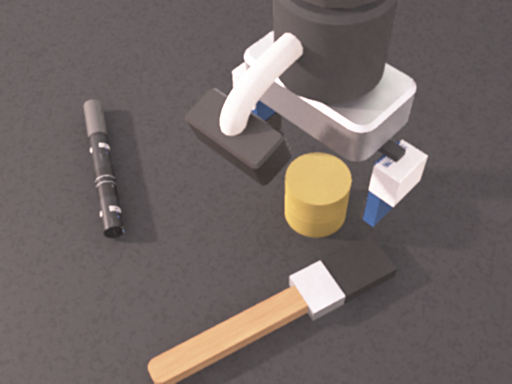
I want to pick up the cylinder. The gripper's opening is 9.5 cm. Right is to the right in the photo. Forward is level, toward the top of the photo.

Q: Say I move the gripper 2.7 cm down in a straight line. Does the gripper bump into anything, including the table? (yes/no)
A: no
